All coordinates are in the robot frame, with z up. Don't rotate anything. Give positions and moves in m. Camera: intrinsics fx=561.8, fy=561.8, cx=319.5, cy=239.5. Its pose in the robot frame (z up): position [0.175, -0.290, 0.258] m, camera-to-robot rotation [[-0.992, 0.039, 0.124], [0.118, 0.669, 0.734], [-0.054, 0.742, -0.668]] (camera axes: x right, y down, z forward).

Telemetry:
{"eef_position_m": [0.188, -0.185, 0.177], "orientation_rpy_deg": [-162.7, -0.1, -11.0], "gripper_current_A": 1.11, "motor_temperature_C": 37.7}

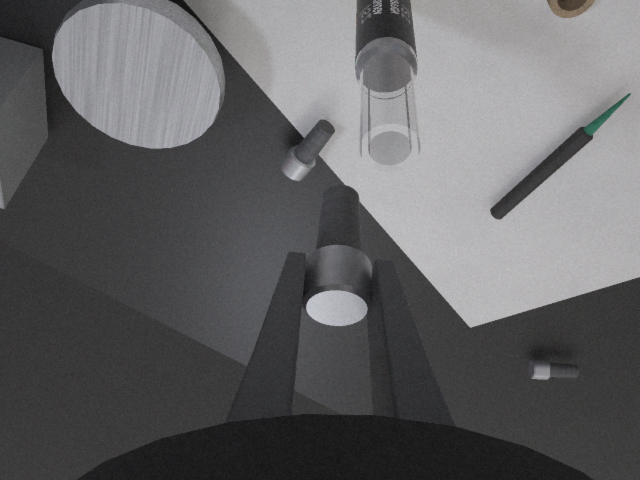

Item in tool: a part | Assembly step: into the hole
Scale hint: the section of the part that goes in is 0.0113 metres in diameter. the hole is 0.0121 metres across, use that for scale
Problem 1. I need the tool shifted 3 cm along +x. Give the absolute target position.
[0.218, -0.185, 0.177]
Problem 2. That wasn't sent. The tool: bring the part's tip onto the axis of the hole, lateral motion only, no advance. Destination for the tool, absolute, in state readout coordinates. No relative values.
[0.174, -0.188, 0.177]
